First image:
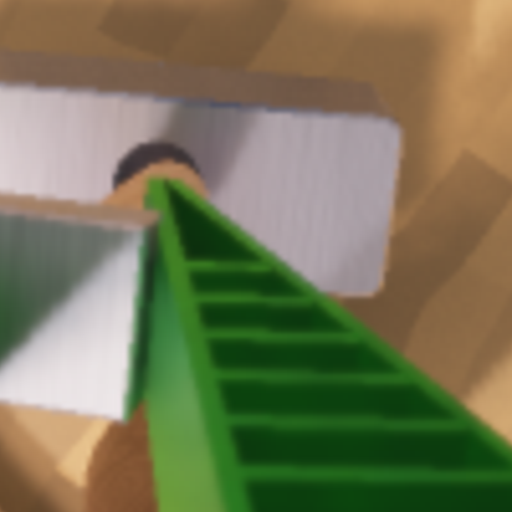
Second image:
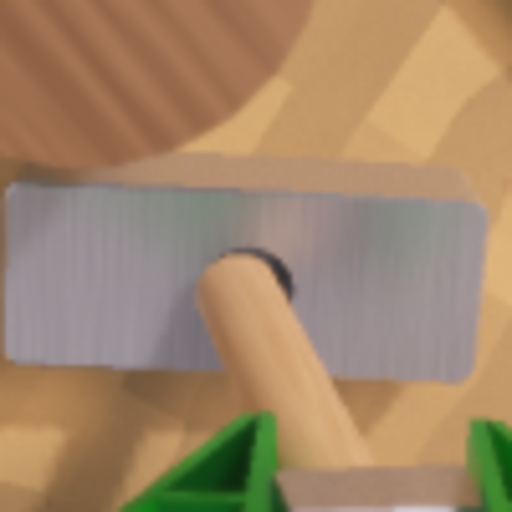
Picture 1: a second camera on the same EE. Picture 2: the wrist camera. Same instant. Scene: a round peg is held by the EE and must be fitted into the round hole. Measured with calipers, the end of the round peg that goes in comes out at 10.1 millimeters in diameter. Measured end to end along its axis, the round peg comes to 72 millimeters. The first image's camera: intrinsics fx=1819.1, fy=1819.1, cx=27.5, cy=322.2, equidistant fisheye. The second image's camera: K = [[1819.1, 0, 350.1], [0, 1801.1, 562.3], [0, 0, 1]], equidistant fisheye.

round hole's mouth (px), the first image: (157, 184)
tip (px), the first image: (168, 201)
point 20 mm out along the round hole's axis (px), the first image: (158, 228)
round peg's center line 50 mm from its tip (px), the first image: (88, 270)
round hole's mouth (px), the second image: (248, 290)
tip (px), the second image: (236, 292)
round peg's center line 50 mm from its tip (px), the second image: (328, 484)
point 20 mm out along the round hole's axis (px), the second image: (249, 337)
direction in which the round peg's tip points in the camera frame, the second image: [-0.24, -0.52, 0.82]
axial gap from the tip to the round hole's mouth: 0.0044 m
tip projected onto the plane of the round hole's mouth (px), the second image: (236, 283)
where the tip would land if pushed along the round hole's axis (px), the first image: (168, 192)
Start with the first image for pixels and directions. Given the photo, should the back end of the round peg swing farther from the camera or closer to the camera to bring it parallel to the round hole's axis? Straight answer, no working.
farther
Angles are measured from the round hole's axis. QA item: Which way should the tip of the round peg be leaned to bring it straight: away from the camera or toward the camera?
The tip should be leaned 8° toward the camera.
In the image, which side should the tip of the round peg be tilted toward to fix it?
Left
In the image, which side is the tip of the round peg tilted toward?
Right
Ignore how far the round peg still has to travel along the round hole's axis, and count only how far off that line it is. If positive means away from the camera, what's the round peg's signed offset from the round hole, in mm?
+1.1 mm
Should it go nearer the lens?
Yes
